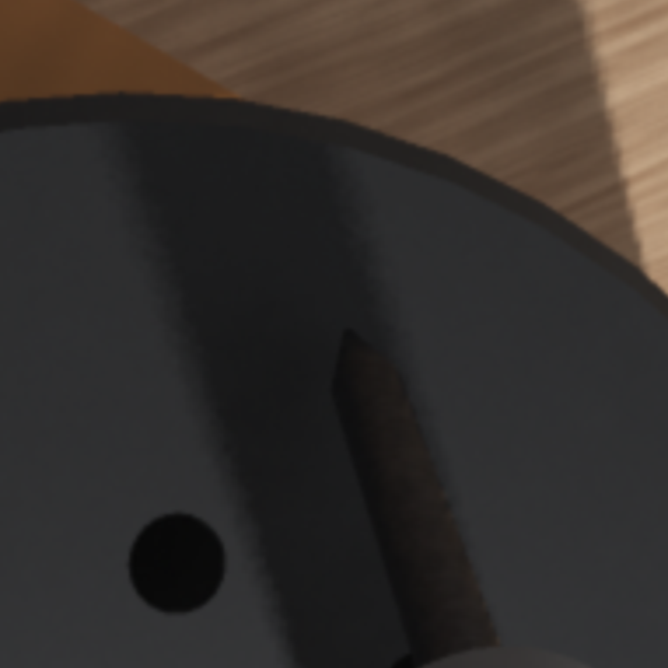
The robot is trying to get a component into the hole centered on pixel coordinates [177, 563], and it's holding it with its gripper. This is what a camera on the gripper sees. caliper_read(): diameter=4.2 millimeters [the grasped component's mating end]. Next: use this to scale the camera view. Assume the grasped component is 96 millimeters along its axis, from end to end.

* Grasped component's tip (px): [348, 332]
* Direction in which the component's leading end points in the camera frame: [0.00, -0.44, 0.90]
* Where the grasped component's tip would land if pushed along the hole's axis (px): [330, 329]
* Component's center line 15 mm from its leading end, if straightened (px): [445, 346]
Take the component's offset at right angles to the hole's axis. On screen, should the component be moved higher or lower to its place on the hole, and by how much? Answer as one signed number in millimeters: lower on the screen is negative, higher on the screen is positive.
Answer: -17.1 mm
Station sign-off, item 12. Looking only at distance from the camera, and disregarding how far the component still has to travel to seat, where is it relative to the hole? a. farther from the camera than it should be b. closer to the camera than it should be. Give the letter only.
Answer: a
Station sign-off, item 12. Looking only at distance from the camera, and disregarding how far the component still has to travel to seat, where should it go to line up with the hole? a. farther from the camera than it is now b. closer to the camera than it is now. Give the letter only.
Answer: b
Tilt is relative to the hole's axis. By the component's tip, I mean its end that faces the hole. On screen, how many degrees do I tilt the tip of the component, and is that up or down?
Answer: 29°, down
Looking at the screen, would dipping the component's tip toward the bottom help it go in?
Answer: Yes
